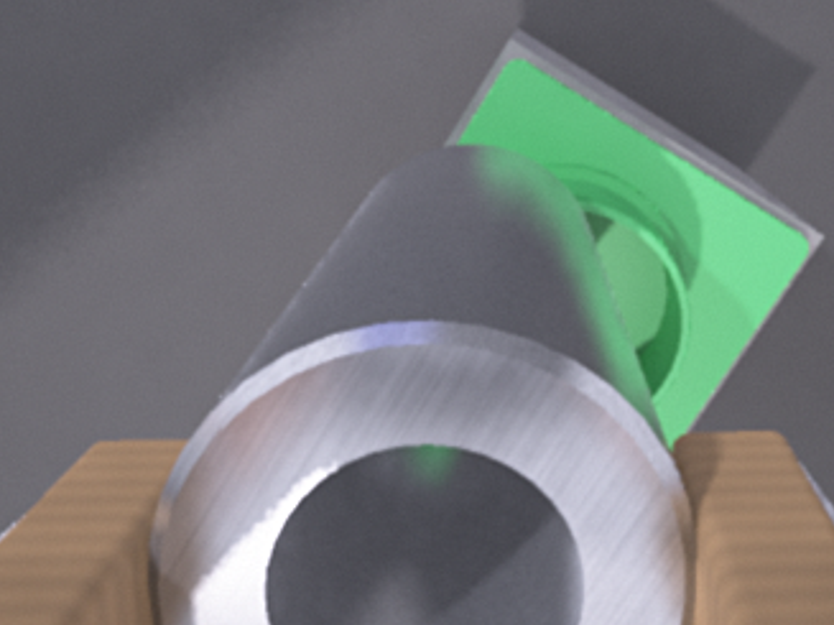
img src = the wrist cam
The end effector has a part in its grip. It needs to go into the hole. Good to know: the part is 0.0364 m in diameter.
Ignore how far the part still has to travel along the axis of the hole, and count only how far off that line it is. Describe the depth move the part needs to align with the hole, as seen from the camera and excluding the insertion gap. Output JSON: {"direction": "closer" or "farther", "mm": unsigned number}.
{"direction": "farther", "mm": 10.9}
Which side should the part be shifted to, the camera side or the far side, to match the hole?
The far side, 10.9 mm.
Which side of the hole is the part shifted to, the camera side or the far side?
The camera side, 10.9 mm.
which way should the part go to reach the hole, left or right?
right
